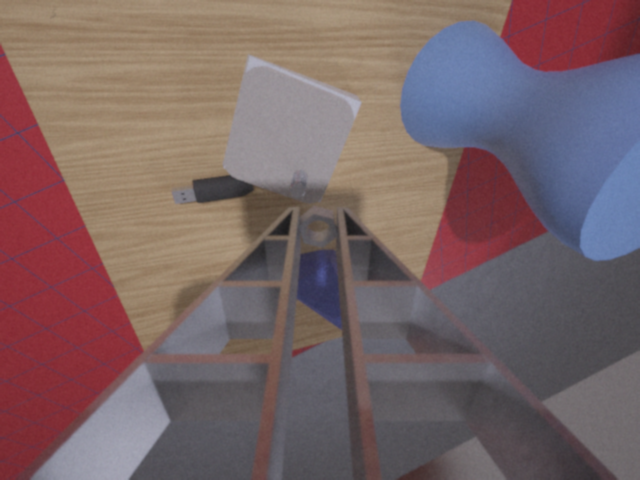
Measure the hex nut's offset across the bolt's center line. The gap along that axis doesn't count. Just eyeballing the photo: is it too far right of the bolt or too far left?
It's too far right.
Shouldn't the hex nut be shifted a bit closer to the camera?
No
